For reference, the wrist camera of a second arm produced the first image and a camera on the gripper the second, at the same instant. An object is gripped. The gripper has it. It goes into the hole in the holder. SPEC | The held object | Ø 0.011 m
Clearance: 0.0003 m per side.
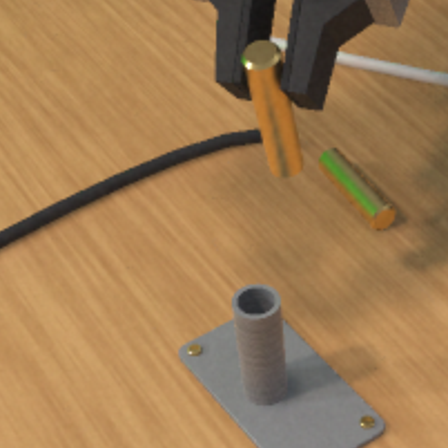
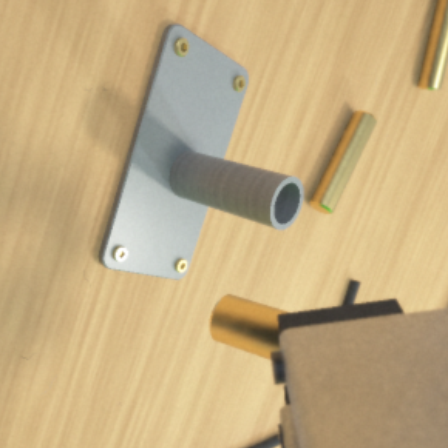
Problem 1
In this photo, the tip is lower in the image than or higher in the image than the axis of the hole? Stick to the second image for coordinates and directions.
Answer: lower

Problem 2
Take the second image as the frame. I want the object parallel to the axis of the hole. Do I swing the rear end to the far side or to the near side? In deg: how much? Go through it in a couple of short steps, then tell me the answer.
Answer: Tip at (219, 316)
10 mm back along its center line: (259, 329)
If it were straight, that would be at (253, 332)
The difference has a component of 5.0 px to the far side
At about 2.54 px/mm, that's 5.0 / 2.54 = 2.0 mm
Its rear end leans asin(2.0 / 10) = 12° that way, so its tip points to the near side
So: near side, 12°

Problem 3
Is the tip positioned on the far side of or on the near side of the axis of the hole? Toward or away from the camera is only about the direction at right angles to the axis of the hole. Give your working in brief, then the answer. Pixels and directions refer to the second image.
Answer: The second image: tip at (219, 316), hole at (287, 203)
The first image: tip at (287, 166), hole at (256, 301)
Let g be the gap along the axis, d the offset away from the second image's camera, and s the offset downward in the second image
s ≈ 31.7 mm
In the second image it looks -6.8 mm out along the axis: 0.83 g + 0.55 d - 0.07 s = -6.8
In the first image it looks 14.4 mm across the axis (right is positive): -0.9 d - 0.44 s = 14.4
Solving: g = 15.4 mm, d = -31.5 mm
So: near side
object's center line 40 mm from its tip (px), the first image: (262, 62)
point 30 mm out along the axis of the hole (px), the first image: (247, 220)
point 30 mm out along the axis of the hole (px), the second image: (386, 232)
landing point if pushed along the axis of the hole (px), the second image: (173, 294)
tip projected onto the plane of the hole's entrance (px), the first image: (289, 206)
